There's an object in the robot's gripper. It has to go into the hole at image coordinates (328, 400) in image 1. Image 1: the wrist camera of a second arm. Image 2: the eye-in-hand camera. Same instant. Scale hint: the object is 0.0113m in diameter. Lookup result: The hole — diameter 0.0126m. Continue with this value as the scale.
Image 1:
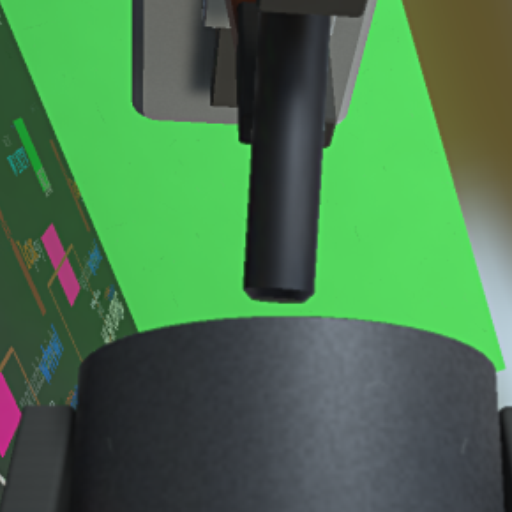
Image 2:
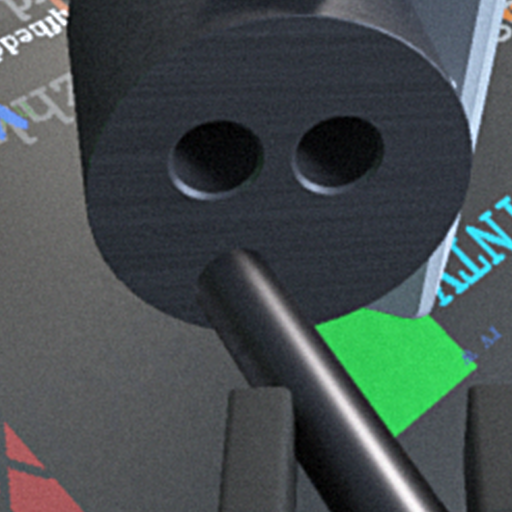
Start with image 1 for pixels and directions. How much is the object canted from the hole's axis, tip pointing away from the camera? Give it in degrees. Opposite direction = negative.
14
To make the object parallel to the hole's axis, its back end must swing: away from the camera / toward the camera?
away
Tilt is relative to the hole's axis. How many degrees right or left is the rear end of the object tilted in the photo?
4° right.
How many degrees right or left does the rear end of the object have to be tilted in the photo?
4° left.
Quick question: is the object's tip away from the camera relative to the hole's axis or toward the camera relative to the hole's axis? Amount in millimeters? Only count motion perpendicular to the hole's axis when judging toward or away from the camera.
away, 0.3 mm
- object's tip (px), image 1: (277, 300)
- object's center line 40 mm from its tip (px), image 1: (293, 46)
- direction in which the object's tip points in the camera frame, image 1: [-0.06, 1.00, -0.01]
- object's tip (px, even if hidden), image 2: (228, 276)
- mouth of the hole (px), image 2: (216, 161)
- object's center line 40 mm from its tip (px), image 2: (363, 474)
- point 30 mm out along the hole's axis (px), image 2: (250, 303)
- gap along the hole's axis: 16.1 mm
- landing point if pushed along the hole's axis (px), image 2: (212, 204)
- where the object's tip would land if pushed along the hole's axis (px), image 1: (277, 400)
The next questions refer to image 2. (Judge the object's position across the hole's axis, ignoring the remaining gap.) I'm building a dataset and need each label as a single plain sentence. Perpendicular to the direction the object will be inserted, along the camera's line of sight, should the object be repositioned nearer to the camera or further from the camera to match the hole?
It should be repositioned nearer to the camera.
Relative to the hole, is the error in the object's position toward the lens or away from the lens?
Away from the lens
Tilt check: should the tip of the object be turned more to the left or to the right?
right
